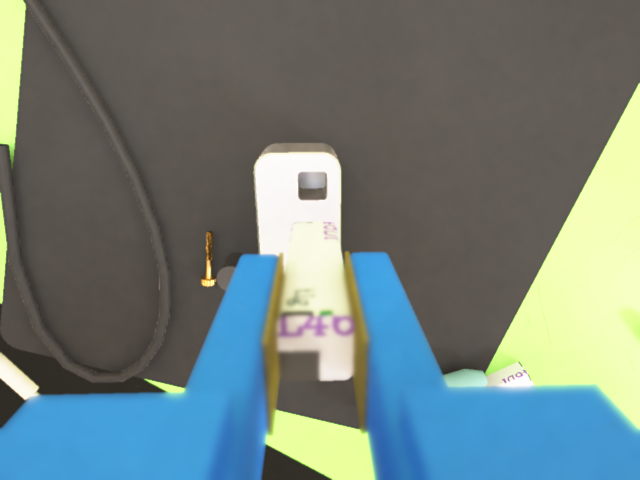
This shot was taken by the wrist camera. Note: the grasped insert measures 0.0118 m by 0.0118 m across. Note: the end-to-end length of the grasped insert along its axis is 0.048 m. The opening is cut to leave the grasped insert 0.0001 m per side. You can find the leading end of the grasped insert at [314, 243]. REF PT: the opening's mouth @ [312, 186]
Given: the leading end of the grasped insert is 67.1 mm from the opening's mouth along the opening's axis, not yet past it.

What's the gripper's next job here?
It's lined up and straight, so slide it straight in.
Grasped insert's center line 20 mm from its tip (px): [314, 274]
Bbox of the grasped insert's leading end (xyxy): [290, 221, 336, 264]
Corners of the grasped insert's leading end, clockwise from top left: [290, 222], [336, 221], [336, 264], [292, 264]
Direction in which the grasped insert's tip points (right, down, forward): [-0.02, -0.33, 0.94]
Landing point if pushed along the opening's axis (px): [312, 186]
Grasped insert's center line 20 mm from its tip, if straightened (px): [315, 275]
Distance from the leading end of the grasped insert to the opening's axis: 0 mm
